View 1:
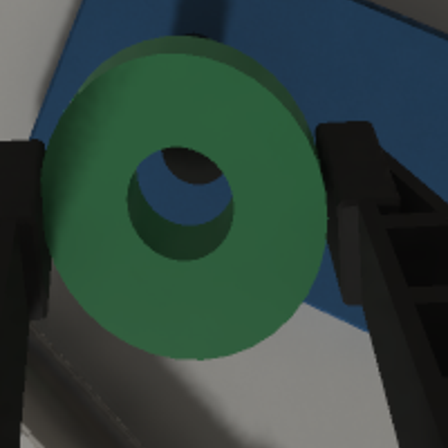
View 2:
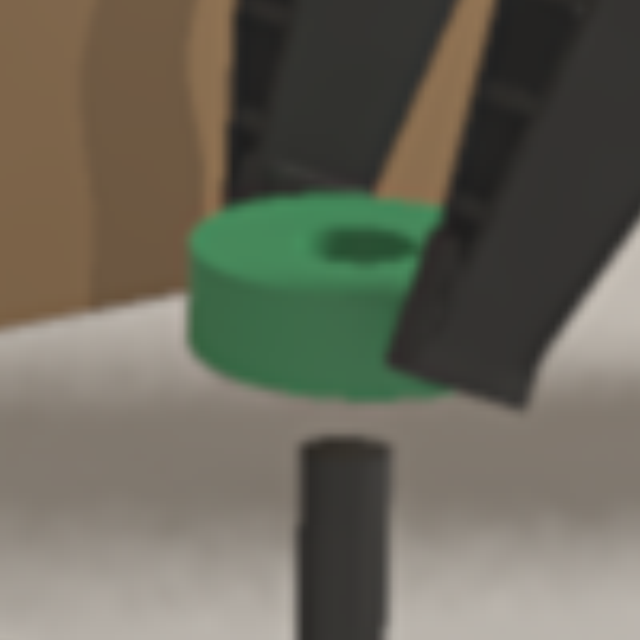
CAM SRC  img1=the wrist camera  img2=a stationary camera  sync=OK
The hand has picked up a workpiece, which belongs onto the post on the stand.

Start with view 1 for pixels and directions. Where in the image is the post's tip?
(196, 147)
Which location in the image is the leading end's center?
(185, 172)
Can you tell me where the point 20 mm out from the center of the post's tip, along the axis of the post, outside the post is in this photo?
(197, 199)
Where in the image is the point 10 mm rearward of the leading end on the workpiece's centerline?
(180, 200)
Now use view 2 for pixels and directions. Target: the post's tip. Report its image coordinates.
(345, 448)
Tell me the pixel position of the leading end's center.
(352, 349)
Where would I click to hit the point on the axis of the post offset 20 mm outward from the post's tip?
(350, 256)
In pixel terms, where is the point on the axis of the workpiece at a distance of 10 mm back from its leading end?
(357, 253)
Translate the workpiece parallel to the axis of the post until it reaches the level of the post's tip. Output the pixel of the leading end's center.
(350, 452)
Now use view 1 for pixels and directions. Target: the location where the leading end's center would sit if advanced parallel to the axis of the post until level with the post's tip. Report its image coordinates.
(186, 146)
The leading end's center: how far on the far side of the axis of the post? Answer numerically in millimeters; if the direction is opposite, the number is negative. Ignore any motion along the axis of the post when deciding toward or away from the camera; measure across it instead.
0
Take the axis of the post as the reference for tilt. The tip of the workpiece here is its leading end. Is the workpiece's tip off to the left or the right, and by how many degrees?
The right, 4°
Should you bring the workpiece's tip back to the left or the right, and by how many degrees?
The left, 4°
